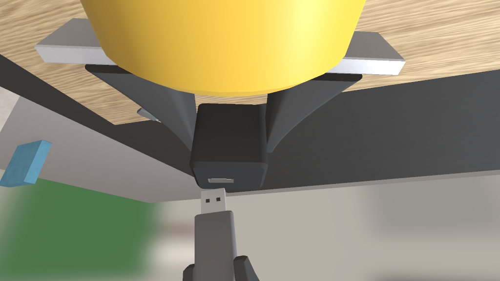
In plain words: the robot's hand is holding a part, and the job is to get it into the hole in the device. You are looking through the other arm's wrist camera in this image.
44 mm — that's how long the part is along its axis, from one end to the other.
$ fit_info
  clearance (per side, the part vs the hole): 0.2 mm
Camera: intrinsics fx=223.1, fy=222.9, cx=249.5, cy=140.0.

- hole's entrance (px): [221, 180]
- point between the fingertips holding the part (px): [214, 261]
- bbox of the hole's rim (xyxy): [207, 178, 233, 182]
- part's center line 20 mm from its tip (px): [215, 231]
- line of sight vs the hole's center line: 68°
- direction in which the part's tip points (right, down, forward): [-0.13, -0.85, 0.52]
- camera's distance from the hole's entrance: 11.1 cm
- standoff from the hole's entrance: 2 mm
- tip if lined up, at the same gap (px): [221, 184]
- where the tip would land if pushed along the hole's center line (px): [213, 187]
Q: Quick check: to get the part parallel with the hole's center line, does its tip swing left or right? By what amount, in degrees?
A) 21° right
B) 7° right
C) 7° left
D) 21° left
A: B
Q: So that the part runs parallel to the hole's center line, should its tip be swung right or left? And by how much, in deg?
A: 7° right
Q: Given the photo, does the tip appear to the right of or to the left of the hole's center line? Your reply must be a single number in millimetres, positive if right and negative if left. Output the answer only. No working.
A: -4
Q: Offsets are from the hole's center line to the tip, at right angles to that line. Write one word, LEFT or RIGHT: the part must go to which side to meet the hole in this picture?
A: RIGHT
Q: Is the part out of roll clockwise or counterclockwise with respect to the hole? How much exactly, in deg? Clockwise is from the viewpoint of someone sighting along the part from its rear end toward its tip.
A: 4° counterclockwise
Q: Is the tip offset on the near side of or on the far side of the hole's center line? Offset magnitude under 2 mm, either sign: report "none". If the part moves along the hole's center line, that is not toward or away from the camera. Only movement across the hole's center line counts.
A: far side
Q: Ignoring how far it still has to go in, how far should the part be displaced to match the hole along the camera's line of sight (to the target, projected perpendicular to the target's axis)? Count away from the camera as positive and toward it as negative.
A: -10 mm
